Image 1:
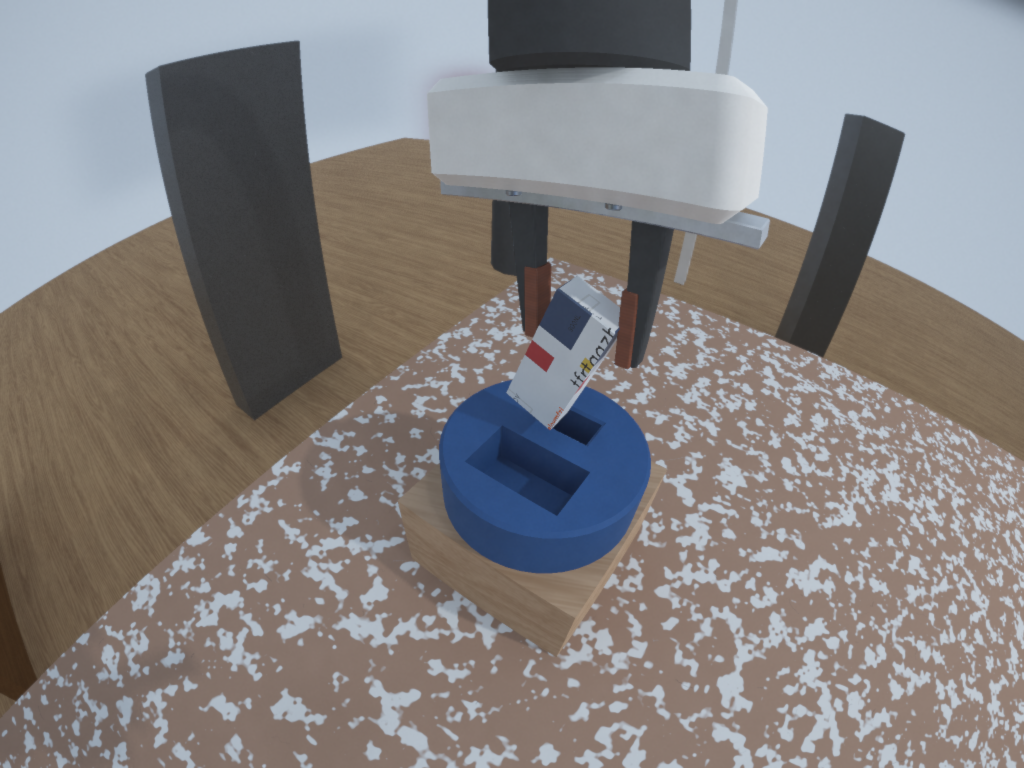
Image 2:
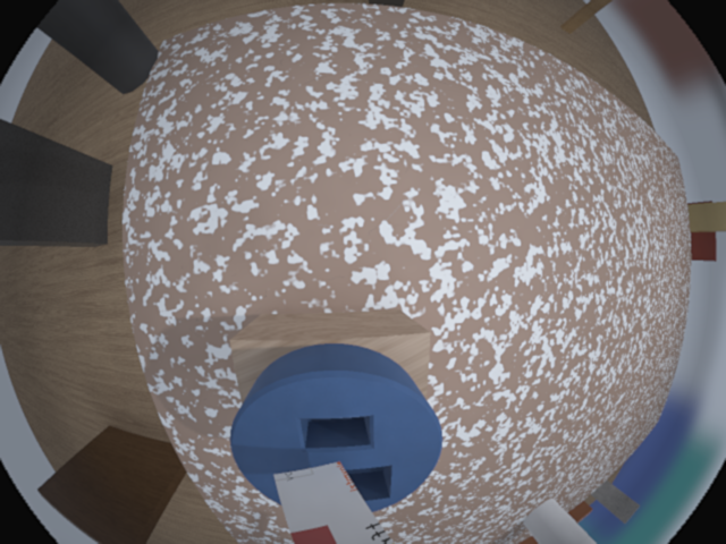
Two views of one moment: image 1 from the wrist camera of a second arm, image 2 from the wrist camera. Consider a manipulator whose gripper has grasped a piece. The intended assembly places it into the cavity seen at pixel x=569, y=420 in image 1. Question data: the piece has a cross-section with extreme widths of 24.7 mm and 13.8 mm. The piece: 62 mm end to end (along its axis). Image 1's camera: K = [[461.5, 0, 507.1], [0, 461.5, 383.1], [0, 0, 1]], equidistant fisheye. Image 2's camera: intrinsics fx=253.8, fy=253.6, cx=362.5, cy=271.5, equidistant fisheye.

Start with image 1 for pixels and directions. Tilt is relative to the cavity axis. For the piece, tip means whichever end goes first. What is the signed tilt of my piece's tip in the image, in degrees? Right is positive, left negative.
-16°
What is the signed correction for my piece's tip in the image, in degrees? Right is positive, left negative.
16°
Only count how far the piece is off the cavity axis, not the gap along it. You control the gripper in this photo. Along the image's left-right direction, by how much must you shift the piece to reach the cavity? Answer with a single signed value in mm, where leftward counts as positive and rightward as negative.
-15.6 mm
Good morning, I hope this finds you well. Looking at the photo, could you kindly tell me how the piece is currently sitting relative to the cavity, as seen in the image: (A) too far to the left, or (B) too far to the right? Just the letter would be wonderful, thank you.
A
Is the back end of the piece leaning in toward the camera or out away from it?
toward
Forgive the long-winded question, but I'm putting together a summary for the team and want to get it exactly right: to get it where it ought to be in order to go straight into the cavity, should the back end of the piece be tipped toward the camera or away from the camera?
Away
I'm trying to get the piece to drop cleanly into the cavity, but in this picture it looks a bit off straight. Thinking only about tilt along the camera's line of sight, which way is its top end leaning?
Toward the camera
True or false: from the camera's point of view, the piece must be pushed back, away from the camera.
True
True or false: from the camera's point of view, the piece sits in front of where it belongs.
True
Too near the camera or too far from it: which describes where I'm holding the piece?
Too near the camera.
